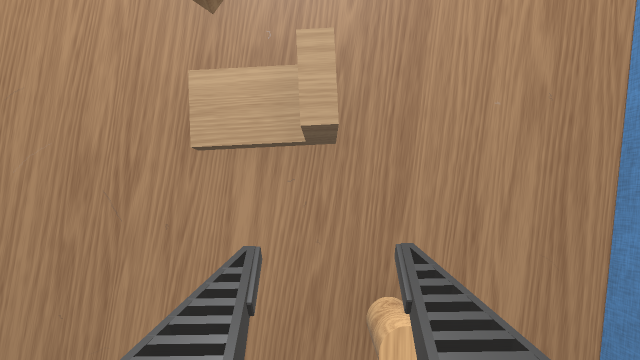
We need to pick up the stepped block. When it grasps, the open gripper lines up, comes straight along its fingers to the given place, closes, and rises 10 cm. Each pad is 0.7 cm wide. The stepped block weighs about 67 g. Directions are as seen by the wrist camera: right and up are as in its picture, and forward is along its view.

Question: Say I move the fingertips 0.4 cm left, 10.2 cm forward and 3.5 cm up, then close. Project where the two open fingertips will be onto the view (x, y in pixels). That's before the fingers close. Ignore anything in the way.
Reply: (277, 163) and (357, 161)

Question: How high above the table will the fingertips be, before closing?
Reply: 2.1 cm

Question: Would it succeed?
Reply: No.

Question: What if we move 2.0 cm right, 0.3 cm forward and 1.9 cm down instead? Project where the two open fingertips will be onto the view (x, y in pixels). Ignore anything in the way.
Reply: (318, 302) and (449, 300)

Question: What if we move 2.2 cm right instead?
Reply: (324, 252) and (458, 249)

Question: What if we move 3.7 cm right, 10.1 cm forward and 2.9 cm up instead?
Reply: (348, 173) and (428, 171)

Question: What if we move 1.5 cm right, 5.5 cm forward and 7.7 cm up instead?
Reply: (307, 73) and (405, 70)

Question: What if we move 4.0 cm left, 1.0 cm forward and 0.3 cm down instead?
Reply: (159, 256) and (283, 254)

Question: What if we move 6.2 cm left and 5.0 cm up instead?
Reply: (86, 112) and (218, 109)

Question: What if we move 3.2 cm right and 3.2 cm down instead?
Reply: (352, 343) and (486, 341)

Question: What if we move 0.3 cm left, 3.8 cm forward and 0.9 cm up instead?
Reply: (266, 217) and (373, 215)
